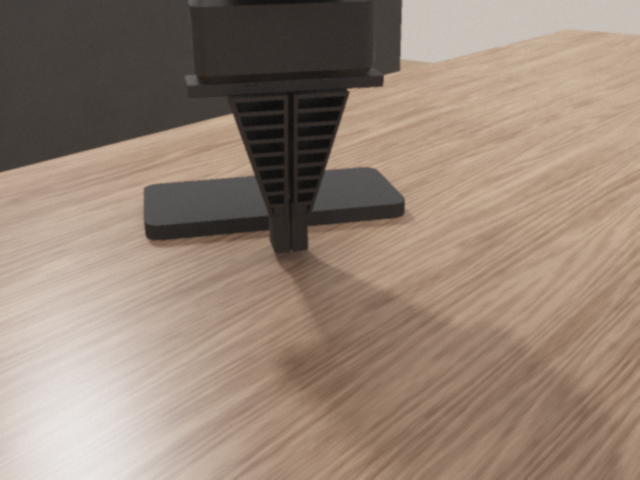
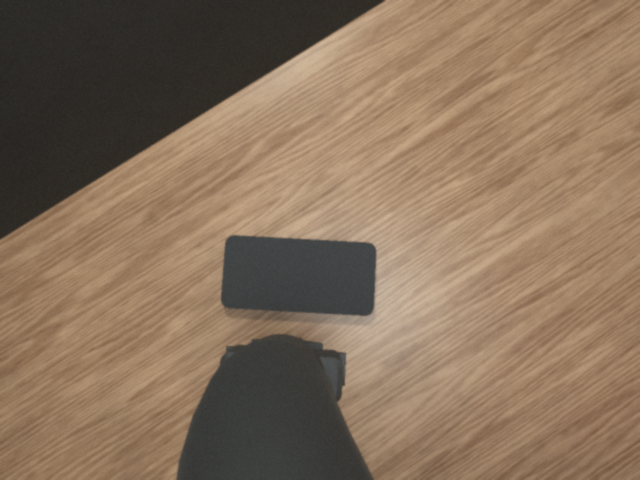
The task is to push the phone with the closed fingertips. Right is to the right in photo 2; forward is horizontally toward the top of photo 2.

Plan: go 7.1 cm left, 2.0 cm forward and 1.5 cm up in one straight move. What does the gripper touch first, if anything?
Nothing
